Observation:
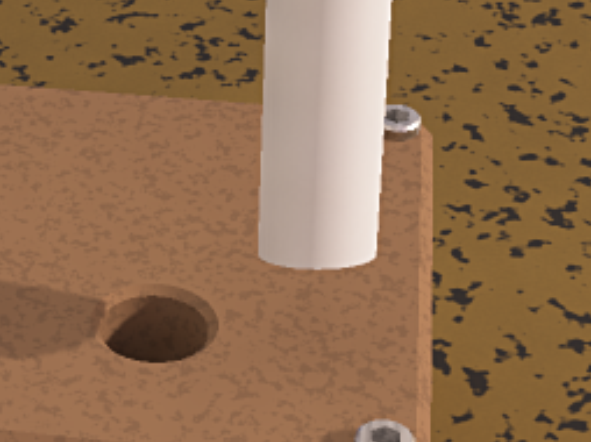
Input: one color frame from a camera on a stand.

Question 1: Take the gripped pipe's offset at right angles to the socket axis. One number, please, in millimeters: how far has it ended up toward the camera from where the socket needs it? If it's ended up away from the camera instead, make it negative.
+2 mm

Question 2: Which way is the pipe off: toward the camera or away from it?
Toward the camera, 2 mm.

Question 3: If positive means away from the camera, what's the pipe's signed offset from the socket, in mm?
-2 mm

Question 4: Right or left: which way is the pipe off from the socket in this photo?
It's off to the right.

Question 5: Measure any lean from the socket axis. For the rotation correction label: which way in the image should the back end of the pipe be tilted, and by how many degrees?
Right, 5.1°

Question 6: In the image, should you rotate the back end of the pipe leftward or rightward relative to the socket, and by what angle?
Rightward, 5.1°

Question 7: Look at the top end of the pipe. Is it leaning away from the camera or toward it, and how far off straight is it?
Away from the camera, 20.4 degrees

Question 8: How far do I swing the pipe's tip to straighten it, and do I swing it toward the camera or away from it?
20.4°, away from the camera
